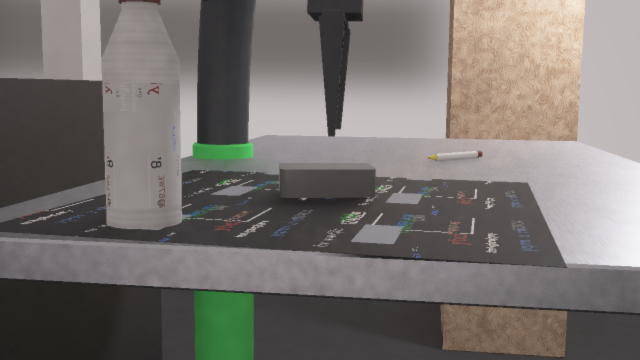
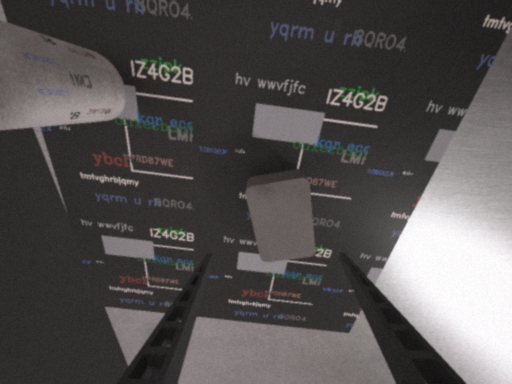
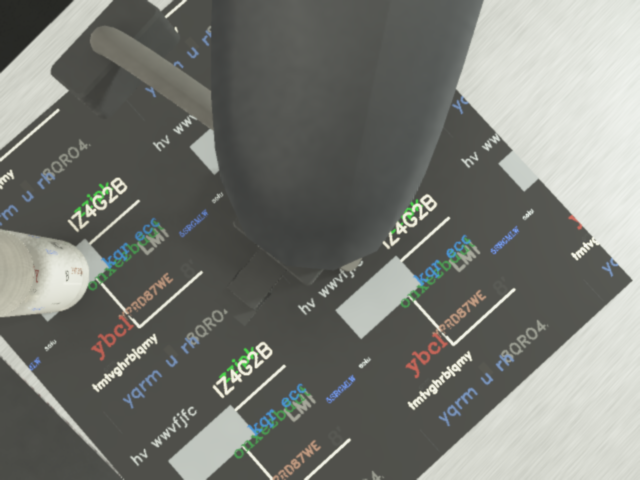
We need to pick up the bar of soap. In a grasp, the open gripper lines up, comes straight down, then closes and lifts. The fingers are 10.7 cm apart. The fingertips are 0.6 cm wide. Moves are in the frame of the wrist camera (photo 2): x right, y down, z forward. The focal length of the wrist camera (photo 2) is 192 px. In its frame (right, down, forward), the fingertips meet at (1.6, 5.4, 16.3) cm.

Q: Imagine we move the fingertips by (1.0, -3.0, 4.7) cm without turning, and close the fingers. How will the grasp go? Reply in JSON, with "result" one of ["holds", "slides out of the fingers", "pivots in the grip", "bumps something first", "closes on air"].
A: {"result": "holds"}
